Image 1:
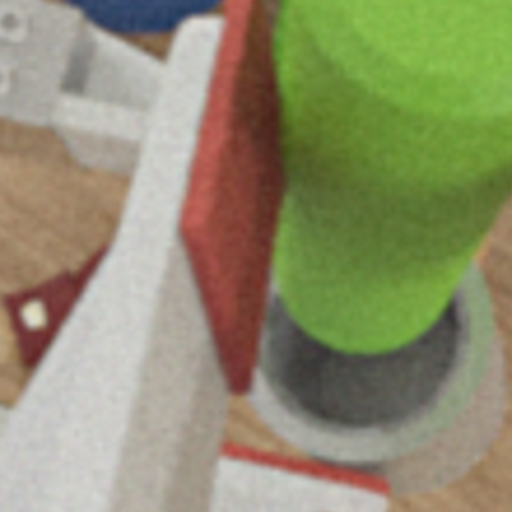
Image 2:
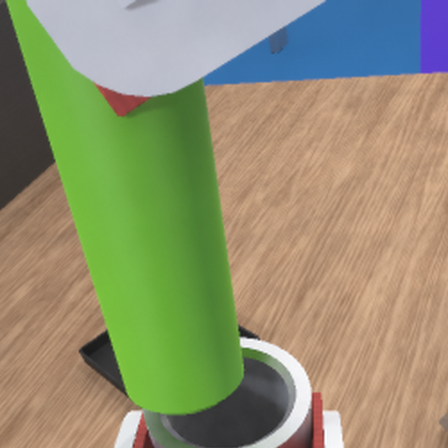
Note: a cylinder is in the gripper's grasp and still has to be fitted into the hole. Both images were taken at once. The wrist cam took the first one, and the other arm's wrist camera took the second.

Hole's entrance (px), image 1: (361, 328)
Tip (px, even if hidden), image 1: (363, 266)
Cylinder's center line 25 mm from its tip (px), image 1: (379, 216)
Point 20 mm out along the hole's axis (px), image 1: (339, 294)
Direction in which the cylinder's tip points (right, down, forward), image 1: [-0.13, 0.30, 0.94]
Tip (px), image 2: (187, 384)
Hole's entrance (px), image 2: (226, 394)
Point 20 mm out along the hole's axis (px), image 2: (212, 316)
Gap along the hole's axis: 4 mm
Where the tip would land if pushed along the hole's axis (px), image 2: (190, 399)
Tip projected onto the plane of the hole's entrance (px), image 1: (367, 273)
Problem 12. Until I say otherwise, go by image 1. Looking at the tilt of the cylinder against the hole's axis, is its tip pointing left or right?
Left
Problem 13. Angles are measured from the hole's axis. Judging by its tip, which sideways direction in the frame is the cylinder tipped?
Left
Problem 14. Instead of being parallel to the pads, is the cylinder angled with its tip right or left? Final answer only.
Left
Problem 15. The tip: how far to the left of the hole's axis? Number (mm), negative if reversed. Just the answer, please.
-1
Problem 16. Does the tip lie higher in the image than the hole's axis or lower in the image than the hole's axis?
Higher
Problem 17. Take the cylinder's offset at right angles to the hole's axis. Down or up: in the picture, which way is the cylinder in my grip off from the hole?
up
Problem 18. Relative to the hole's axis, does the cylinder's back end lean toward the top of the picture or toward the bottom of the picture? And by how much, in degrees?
1° down
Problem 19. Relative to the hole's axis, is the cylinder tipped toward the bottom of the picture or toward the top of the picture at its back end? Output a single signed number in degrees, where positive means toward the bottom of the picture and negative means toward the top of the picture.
1
